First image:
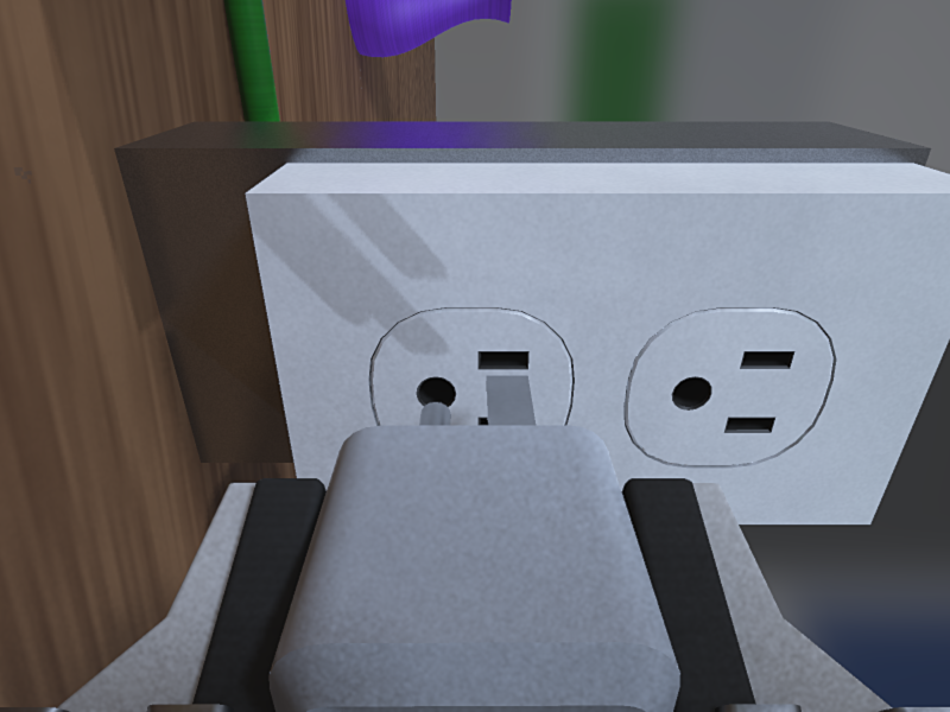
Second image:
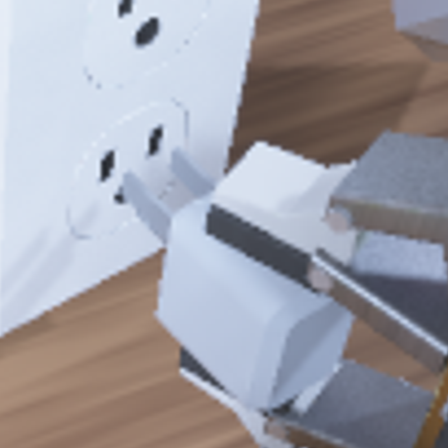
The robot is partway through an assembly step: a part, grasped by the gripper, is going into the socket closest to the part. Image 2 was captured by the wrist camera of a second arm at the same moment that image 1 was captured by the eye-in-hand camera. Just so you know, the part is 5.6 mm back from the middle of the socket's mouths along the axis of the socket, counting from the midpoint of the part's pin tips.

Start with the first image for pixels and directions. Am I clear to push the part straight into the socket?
Yes. It's lined up and straight, so push it straight in.
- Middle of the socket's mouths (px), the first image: (471, 393)
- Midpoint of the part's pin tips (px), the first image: (473, 413)
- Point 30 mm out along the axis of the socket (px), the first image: (471, 526)
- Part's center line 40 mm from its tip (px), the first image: (474, 642)
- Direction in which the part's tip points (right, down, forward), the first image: [0.00, -0.48, 0.88]
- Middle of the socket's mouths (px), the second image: (129, 171)
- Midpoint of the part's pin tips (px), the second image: (146, 187)
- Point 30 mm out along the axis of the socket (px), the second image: (221, 261)
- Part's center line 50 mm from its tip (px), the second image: (307, 342)
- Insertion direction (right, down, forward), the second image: [-0.58, -0.68, 0.45]
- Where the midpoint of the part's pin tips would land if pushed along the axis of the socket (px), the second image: (129, 170)
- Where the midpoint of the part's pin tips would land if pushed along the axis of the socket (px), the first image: (473, 393)
